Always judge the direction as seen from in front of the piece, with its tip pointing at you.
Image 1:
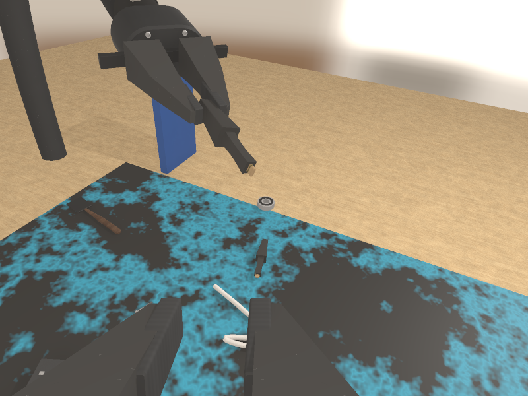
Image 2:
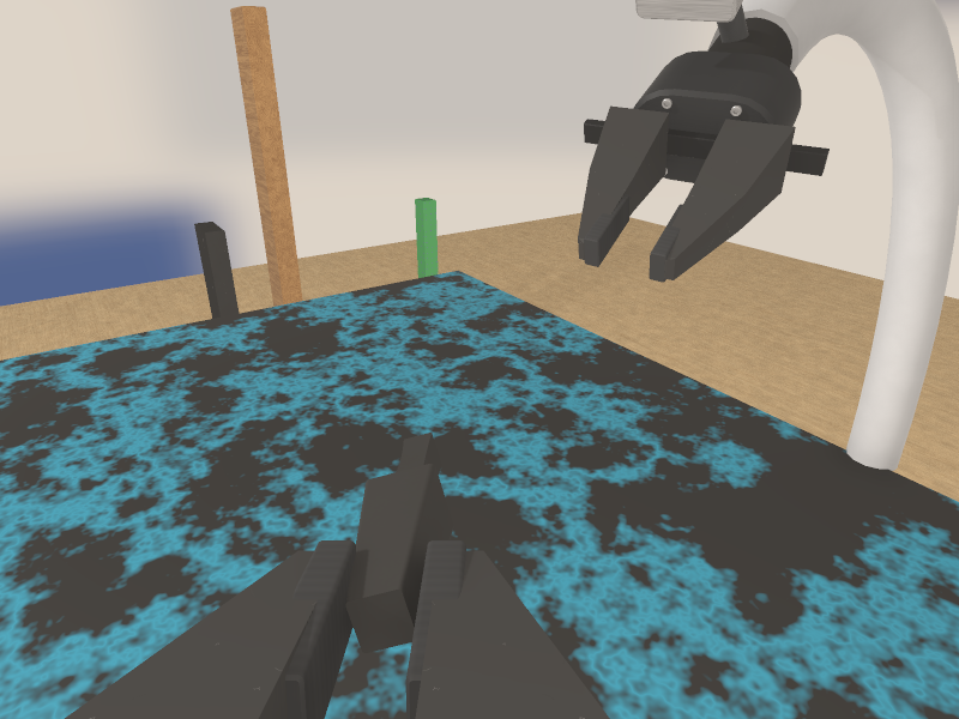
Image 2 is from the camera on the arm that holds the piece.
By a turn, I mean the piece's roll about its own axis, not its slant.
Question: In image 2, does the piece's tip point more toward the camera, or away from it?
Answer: away
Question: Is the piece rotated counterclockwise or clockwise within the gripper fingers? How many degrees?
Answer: 15 degrees clockwise
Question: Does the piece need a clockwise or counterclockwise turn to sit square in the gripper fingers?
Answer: counterclockwise
